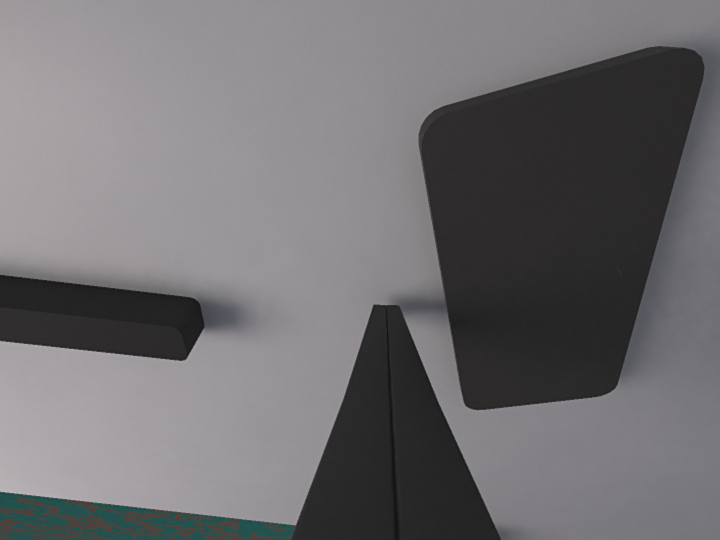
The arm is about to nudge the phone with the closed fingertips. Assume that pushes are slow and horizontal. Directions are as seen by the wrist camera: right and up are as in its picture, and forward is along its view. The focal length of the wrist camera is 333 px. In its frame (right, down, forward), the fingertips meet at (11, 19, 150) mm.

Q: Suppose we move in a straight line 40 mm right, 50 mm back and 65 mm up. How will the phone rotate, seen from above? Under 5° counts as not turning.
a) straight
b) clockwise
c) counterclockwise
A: b
